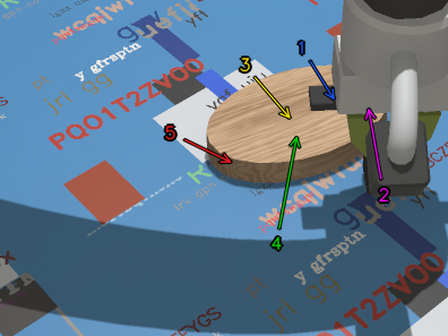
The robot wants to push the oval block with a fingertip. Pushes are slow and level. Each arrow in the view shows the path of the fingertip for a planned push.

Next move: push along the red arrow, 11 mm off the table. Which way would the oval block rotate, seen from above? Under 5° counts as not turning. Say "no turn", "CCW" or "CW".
CCW

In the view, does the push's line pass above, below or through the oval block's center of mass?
Below it

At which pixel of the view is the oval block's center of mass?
(299, 121)

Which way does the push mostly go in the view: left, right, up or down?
right

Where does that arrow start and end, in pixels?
From (184, 139) to (230, 161)
